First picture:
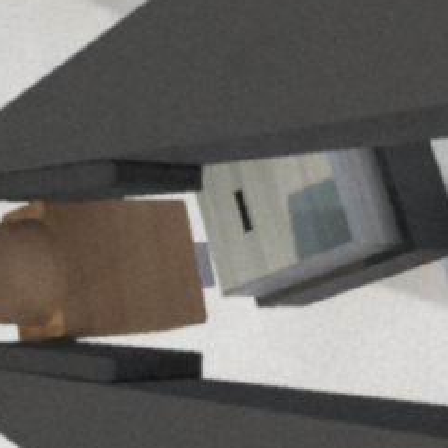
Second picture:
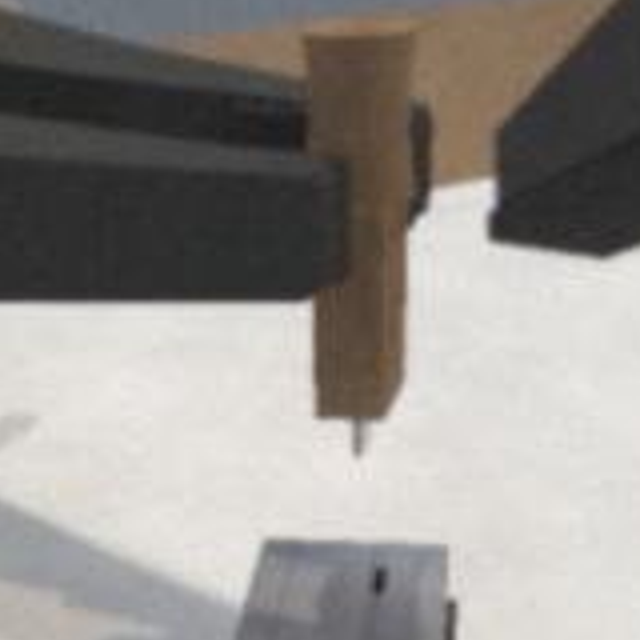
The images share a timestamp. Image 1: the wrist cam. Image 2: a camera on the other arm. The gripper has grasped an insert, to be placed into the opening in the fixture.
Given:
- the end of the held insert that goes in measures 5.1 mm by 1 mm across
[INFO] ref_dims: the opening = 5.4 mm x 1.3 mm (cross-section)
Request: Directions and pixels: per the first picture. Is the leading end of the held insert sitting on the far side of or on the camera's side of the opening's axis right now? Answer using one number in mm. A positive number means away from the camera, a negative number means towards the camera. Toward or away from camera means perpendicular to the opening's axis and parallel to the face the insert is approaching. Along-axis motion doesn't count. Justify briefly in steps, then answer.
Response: The first picture: leading end at [208, 264], opening at [243, 210]
The second picture: leading end at [361, 449], opening at [379, 580]
Let g be the gap along the axis, d the offset away from the first picture's camera, and s the offset downward in the first picture
s ≈ 6.3 mm
In the first picture it looks 3.3 mm out along the axis: 0.66 g + 0.75 d - 0.03 s = 3.3
In the second picture it looks 13.3 mm out along the axis: 0.87 g - 0.2 d + 0.45 s = 13.3
Solving: g = 10.9 mm, d = -4.9 mm
Answer: -4.9
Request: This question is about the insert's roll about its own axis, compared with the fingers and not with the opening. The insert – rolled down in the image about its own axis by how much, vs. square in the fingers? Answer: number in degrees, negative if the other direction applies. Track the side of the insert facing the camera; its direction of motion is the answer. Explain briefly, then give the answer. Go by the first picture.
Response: Across its leading end, its midline runs from [204, 242] to [212, 287]
Square in the fingers, that would run from [208, 241] to [209, 287]
So it's rolled about 12° up in the image
Answer: -12
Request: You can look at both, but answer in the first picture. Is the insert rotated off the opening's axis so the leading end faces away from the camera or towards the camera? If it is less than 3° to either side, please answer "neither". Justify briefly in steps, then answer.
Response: Leading end at [208, 264]
20 mm back along its center line: [71, 271]
If it were straight, that would be at [68, 265]
The difference has a component of 3.4 px towards the camera
At about 6.46 px/mm, that's 3.4 / 6.46 = 0.5 mm
Its back end leans asin(0.5 / 20) = 1° that way, so its leading end points away from the camera
Answer: neither
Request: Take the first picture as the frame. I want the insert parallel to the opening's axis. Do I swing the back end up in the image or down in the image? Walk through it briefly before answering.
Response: Leading end at [208, 264]
20 mm back along its center line: [71, 271]
If it were straight, that would be at [68, 265]
The difference has a component of 5.3 px down in the image
At about 9.73 px/mm, that's 5.3 / 9.73 = 0.5 mm
Its back end leans asin(0.5 / 20) = 1° that way, so its leading end points up in the image
Answer: up
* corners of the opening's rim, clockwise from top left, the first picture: [233, 191], [241, 187], [253, 230], [244, 233]
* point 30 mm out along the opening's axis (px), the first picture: [45, 205]
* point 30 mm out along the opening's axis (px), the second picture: [383, 289]
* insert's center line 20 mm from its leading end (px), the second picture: [360, 252]
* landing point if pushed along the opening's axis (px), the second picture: [361, 544]
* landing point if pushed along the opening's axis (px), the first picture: [276, 264]
